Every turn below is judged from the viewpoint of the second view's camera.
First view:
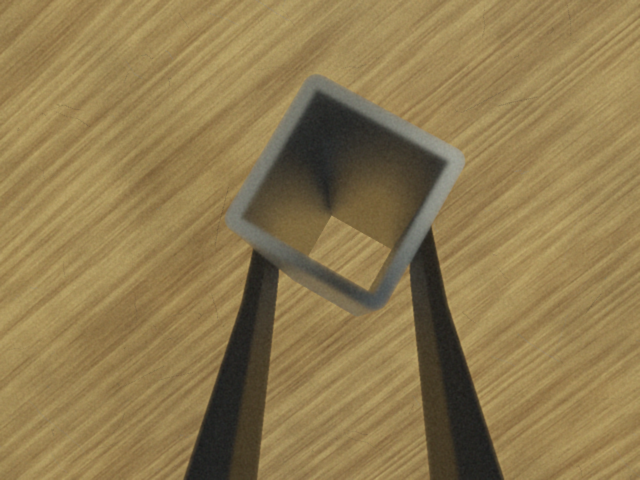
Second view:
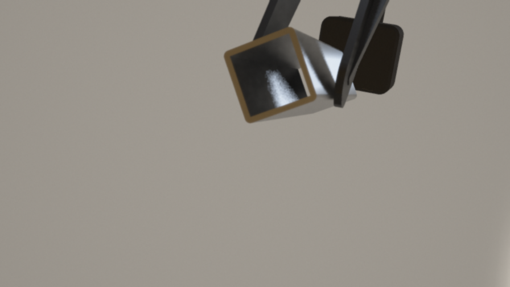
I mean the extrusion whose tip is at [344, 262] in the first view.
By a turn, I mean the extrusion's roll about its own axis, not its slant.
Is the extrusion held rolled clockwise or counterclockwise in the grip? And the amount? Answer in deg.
Counterclockwise, 30°
